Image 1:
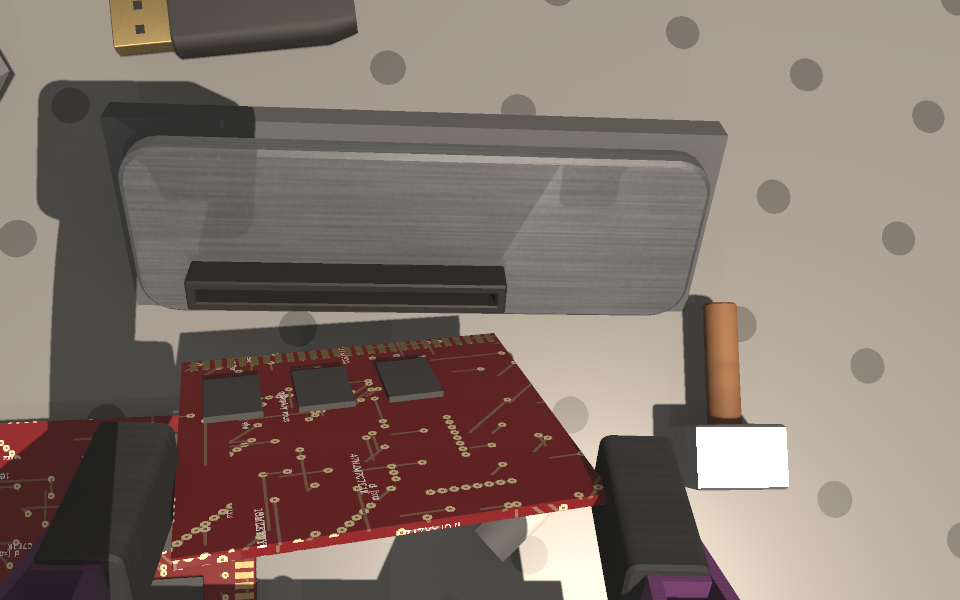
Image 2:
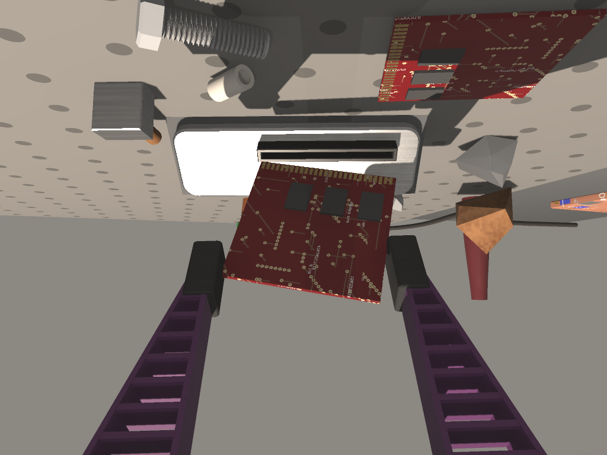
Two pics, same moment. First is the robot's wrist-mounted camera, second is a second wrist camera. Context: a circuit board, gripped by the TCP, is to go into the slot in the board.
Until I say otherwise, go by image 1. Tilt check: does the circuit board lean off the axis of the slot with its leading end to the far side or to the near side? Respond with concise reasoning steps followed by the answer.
Leading end at [344, 350]
50 mm back along its center line: [398, 507]
If it were straight, that would be at [324, 588]
The difference has a component of 67.8 px to the near side
At about 4.88 px/mm, that's 67.8 / 4.88 = 13.9 mm
Its back end leans asin(13.9 / 50) = 16° that way, so its leading end points to the far side
So: far side
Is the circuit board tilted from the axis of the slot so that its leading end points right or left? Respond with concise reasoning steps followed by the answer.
Leading end at [344, 350]
50 mm back along its center line: [398, 507]
If it were straight, that would be at [324, 588]
The difference has a component of 65.0 px right
At about 7.63 px/mm, that's 65.0 / 7.63 = 8.5 mm
Its back end leans asin(8.5 / 50) = 10° that way, so its leading end points left
So: left
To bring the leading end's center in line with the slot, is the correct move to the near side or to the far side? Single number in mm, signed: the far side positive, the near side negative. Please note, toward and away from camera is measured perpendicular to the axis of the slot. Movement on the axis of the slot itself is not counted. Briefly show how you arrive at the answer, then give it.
Image 1: leading end at [344, 350], slot at [348, 298]
Image 2: leading end at [327, 170], slot at [326, 155]
Let g be the gap along the axis, d the offset away from image 1's camera, and s the offset to the right in image 1
s ≈ 0.2 mm
In image 1 it looks 9.3 mm out along the axis: 0.6 g + 0.8 d = 9.3
In image 2 it looks 6.0 mm out along the axis: 0.51 g - 0.85 d - 0.11 s = 6.0
Solving: g = 13.9 mm, d = 1.2 mm
So: -1.2
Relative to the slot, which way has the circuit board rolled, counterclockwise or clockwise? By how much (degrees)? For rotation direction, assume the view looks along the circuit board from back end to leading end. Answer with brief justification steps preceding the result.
Across its leading end, its midline runs from [187, 366] to [489, 336]
Matched to the slot, that would run from [187, 366] to [489, 336]
So it's rolled about 0°
So: 0°
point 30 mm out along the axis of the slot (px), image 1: [338, 407]
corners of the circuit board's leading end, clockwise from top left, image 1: [186, 361], [489, 332], [489, 340], [187, 370]
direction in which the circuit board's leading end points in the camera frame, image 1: [-0.27, -0.35, 0.89]
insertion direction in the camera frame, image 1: [-0.06, -0.59, 0.80]
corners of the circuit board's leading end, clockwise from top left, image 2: [263, 161], [394, 177], [394, 180], [263, 163]
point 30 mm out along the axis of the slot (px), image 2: [328, 196]
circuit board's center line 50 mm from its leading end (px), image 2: [301, 276]
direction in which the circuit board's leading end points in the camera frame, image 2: [0.21, -0.80, 0.57]
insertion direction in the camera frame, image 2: [0.02, -0.63, 0.78]
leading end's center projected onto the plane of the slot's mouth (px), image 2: [326, 152]
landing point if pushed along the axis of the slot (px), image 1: [348, 304]
